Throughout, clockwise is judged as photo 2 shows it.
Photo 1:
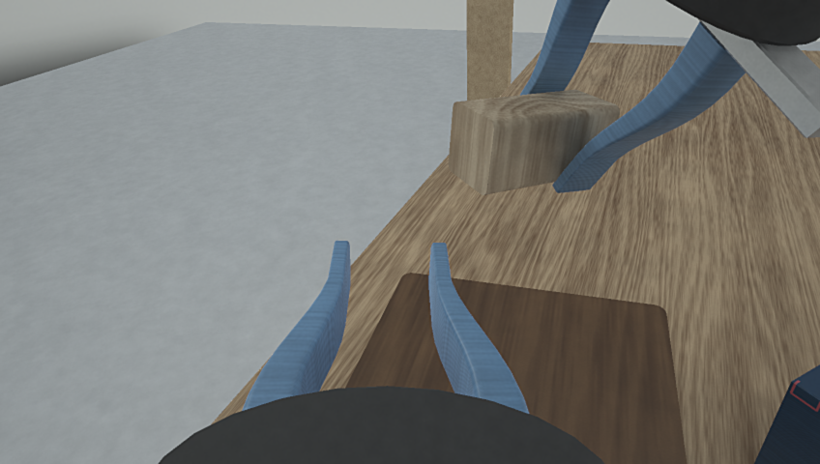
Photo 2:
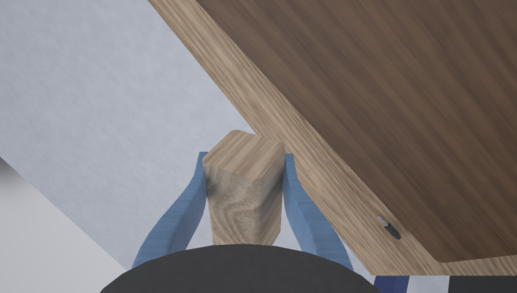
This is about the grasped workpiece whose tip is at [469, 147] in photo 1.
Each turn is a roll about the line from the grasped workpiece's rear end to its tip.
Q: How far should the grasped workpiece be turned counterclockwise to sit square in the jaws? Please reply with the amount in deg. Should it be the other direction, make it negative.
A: 28
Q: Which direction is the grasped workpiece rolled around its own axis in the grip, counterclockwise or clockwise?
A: Clockwise
